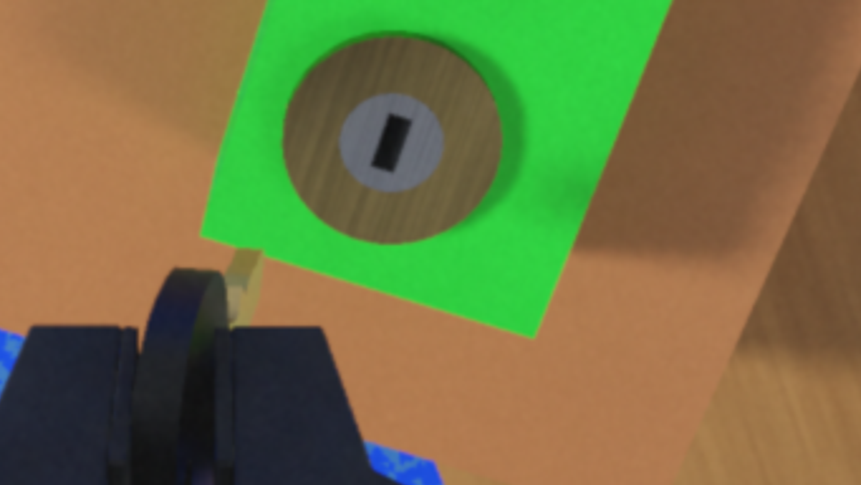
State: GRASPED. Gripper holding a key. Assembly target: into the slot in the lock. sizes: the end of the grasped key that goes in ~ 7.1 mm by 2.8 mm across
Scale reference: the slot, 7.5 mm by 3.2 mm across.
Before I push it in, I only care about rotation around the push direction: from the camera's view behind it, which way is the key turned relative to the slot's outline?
Counterclockwise

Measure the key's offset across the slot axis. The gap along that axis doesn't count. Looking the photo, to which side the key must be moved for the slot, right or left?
Right

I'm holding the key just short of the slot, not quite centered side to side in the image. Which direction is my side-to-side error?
Leftward.

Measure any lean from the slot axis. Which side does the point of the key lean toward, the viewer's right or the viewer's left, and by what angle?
The viewer's right, 5°

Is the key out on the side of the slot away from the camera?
Yes

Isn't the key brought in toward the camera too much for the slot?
No

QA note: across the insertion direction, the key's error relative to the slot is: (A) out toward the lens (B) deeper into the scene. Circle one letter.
B
